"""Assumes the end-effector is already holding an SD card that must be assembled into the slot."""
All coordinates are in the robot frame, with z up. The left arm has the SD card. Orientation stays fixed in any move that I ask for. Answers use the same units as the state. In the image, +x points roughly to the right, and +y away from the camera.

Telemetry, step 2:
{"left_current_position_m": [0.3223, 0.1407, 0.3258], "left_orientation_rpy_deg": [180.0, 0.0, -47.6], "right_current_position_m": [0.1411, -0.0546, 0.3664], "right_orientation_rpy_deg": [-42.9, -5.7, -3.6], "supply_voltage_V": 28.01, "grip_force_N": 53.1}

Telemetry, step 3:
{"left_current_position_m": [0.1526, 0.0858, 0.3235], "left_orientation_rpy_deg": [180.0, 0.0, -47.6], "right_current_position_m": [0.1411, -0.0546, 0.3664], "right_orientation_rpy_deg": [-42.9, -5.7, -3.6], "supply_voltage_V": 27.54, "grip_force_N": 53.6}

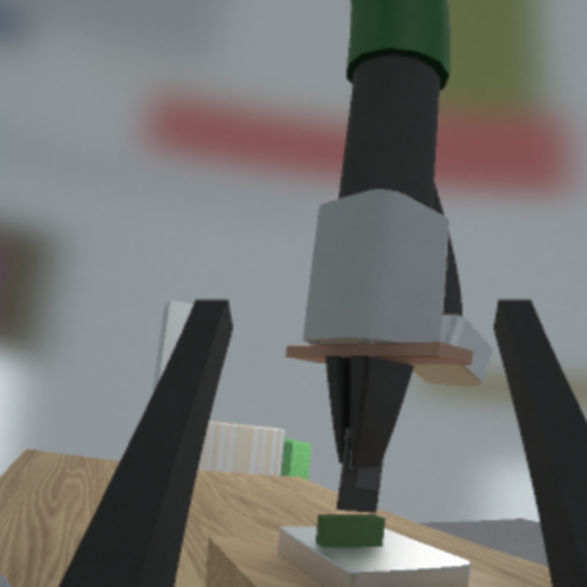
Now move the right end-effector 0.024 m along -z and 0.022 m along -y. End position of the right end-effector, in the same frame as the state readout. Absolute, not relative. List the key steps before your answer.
Now at [0.1411, -0.0546, 0.3664]
Move by [0.0000, -0.0220, -0.0240]
x: 0.1411 + 0.0000 = 0.1411
y: -0.0546 - 0.0220 = -0.0766
z: 0.3664 - 0.0240 = 0.3424
Final answer: [0.1411, -0.0766, 0.3424]
